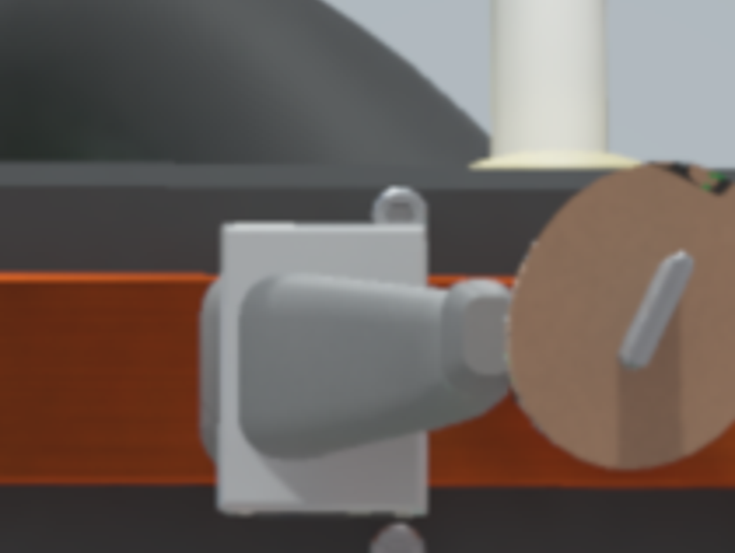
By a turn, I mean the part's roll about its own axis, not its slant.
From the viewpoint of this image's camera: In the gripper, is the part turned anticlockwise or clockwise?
Clockwise

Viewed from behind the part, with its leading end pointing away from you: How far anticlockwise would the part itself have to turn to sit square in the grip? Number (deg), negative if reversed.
-25.4

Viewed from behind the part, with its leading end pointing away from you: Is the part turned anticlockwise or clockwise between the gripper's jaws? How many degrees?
Anticlockwise, 25.4 degrees
